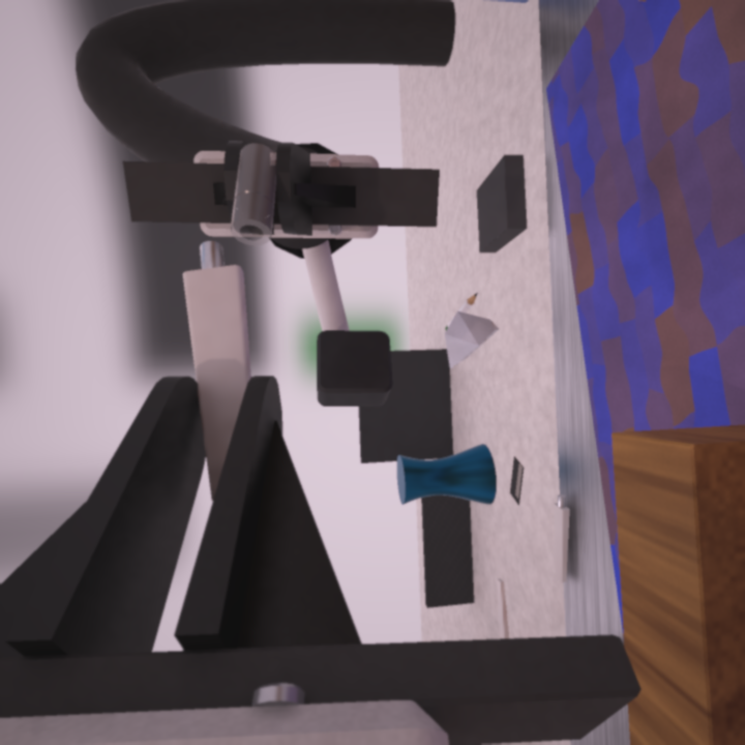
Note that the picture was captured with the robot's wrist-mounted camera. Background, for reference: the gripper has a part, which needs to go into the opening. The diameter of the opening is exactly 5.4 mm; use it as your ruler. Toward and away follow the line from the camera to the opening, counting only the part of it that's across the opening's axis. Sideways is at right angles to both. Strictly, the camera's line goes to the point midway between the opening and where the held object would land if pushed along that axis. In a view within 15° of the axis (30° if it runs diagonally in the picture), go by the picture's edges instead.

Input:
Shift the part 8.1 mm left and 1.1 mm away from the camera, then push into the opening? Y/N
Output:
No. That move goes the wrong way. Swing the part's back end 11 degrees left and 2 degrees towards the camera, pivoting on its tip. Move the part 8.1 mm right and 1.1 mm away from the camera. Then slide it straight in.
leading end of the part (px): [211, 247]
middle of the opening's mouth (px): [251, 232]
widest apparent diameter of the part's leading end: 23 px
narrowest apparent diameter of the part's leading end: 12 px
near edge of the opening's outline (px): [252, 225]
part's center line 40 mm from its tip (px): [228, 423]
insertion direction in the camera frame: [-0.03, -0.92, 0.39]
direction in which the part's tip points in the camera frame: [-0.19, -0.94, 0.28]
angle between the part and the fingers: 34 degrees
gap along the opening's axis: 7.0 mm
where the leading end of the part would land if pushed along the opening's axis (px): [214, 221]
